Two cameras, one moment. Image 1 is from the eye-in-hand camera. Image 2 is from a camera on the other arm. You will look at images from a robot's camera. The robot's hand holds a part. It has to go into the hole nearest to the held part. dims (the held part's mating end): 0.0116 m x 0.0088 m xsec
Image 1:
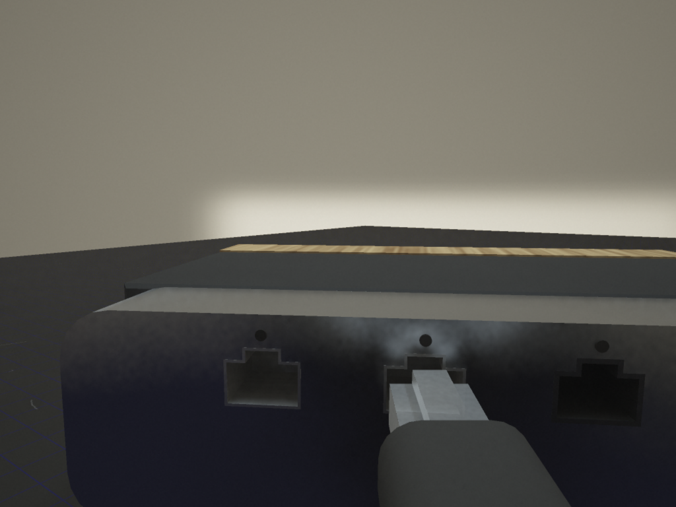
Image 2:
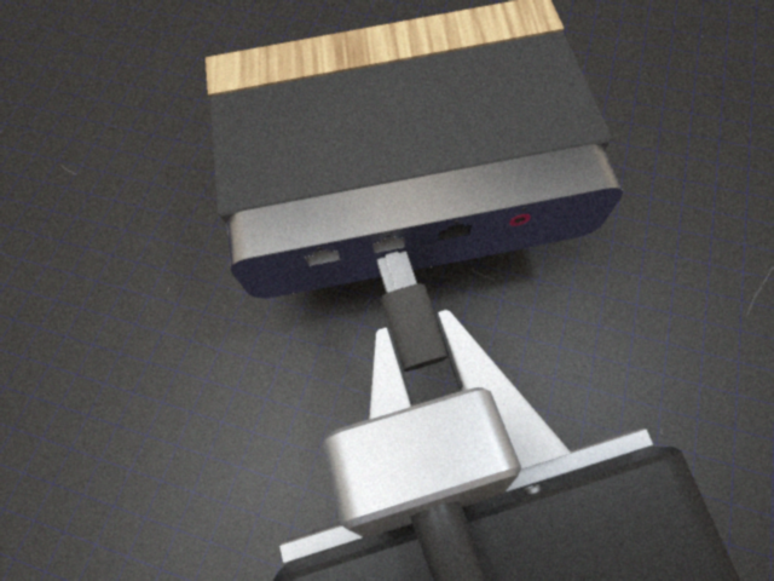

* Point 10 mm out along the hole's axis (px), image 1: [430, 420]
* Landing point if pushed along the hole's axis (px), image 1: [423, 386]
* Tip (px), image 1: [427, 403]
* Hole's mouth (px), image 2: [389, 245]
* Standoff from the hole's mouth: 6 mm
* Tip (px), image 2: [391, 258]
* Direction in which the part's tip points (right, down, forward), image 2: [-0.28, -0.91, 0.30]
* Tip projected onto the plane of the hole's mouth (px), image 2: [388, 244]
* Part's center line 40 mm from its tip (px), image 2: [422, 353]
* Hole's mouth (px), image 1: [424, 391]

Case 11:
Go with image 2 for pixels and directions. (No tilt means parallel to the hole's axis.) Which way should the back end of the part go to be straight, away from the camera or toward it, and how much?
Toward the camera, 5 degrees.

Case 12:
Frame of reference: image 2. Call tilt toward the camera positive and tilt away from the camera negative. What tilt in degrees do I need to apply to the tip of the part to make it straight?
-5°
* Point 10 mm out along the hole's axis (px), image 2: [394, 267]

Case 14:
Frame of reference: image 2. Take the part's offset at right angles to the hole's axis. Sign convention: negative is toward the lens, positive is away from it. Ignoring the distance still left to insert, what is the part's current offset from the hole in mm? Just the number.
-1
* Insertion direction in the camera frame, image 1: [0.09, -0.12, 0.99]
